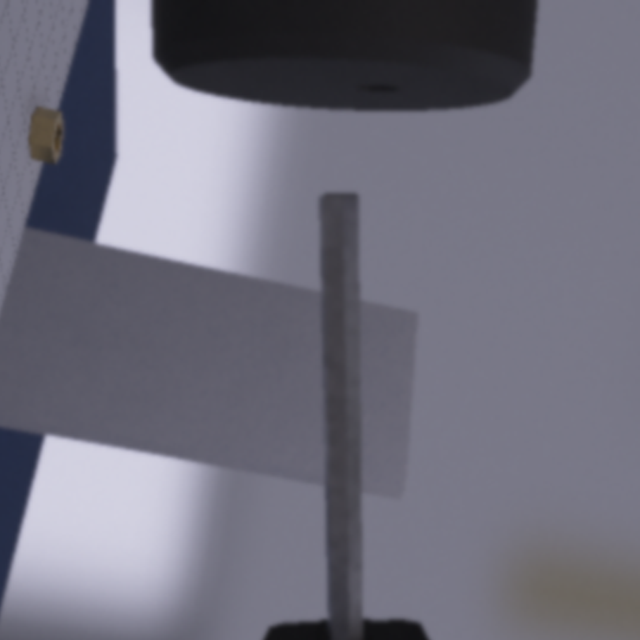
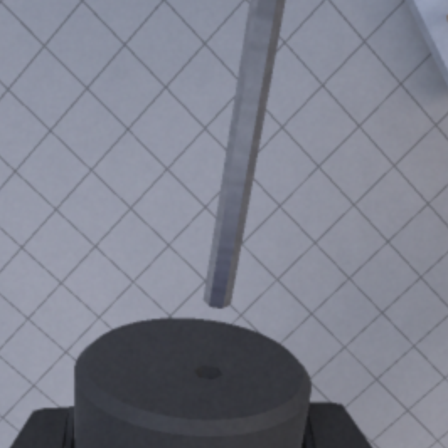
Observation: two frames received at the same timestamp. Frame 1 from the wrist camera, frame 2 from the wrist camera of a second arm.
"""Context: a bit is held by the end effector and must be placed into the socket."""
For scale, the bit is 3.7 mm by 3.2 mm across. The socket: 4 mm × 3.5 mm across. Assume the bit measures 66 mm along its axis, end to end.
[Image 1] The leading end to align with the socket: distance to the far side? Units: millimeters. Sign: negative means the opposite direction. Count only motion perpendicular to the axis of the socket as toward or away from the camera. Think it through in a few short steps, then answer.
Image 1: leading end at (338, 194), socket at (377, 88)
Image 2: leading end at (216, 303), socket at (208, 372)
Let g be the gap along the axis, d the offset away from image 1's camera, and s the offset to the right in image 1
s ≈ -3.1 mm
In image 1 it looks 8.5 mm out along the axis: 0.99 g + 0.13 d = 8.5
In image 2 it looks 0.2 mm across the axis (right is positive): -0.98 d + 0.19 s = 0.2
Solving: g = 8.7 mm, d = -0.8 mm
=> 0.8

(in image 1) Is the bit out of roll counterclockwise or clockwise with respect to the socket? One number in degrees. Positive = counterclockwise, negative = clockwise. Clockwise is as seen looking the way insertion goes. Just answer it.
4

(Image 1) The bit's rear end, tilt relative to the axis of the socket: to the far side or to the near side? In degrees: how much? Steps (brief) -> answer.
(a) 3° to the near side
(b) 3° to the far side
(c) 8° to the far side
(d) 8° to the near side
If it were straight, the bit would be seen about 88° from end-on
It's seen about 85° from end-on
Its rear end leans 88 - 85 = 3° to the near side, so its leading end points to the far side
=> a
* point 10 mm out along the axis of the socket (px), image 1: (372, 211)
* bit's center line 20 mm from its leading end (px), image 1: (342, 420)
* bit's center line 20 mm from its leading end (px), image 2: (242, 150)
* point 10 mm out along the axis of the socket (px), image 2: (215, 303)
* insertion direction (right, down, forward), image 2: [-0.07, 0.88, 0.47]
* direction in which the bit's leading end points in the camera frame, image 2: [-0.12, 0.86, 0.50]
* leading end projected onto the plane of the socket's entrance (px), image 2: (210, 361)
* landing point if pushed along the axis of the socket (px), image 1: (342, 85)

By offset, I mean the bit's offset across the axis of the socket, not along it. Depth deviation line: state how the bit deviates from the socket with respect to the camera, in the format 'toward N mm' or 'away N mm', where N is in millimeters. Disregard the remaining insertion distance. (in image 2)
away 3.2 mm

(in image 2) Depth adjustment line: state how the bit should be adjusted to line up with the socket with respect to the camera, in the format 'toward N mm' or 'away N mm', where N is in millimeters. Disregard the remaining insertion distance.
toward 3.2 mm
